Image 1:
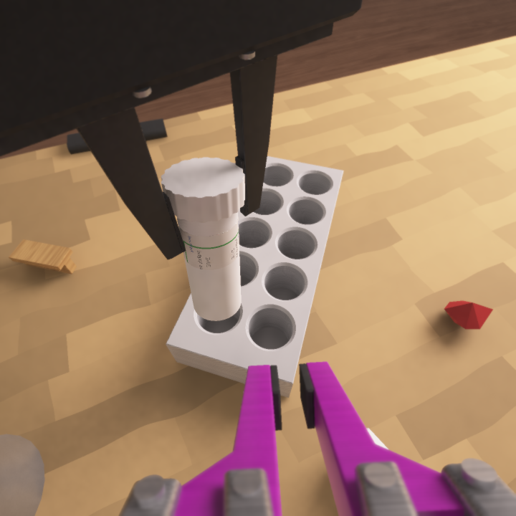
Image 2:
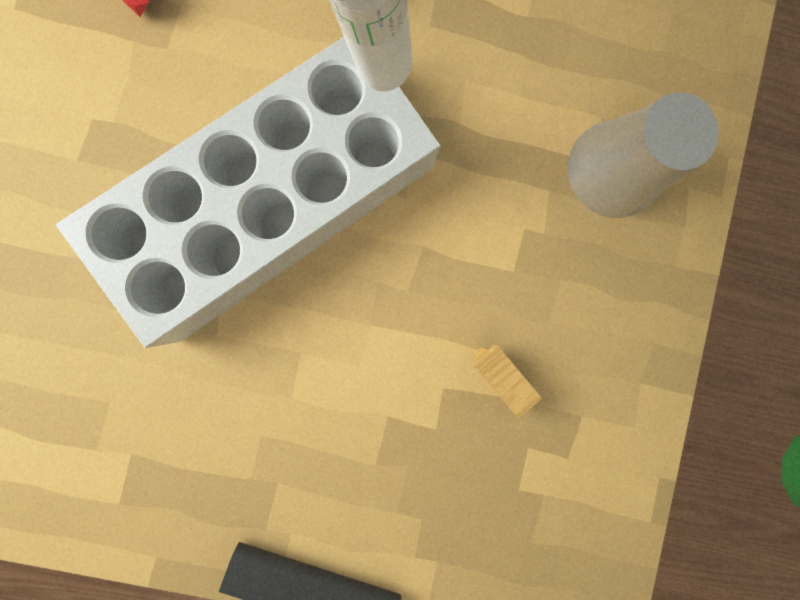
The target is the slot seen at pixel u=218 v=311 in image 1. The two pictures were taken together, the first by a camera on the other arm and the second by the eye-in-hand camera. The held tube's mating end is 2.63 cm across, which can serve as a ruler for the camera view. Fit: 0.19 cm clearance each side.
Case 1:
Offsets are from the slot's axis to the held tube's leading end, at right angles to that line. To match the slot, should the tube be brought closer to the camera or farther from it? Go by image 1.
Farther

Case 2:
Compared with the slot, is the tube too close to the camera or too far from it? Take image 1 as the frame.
Too close

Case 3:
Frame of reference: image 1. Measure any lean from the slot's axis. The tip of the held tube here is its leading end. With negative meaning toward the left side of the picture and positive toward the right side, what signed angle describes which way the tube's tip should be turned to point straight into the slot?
+4°

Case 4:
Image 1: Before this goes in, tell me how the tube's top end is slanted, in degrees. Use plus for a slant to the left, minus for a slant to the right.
-4°

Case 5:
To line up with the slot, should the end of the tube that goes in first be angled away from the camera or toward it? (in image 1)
away
